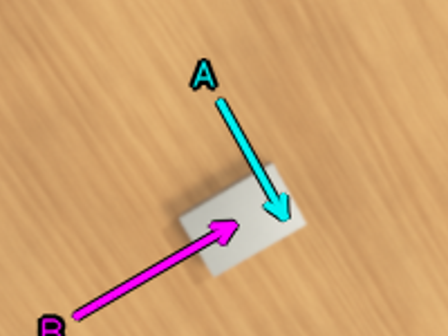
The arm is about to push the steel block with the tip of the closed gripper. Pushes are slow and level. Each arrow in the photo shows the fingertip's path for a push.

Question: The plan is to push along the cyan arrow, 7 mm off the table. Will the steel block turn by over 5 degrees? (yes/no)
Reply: yes
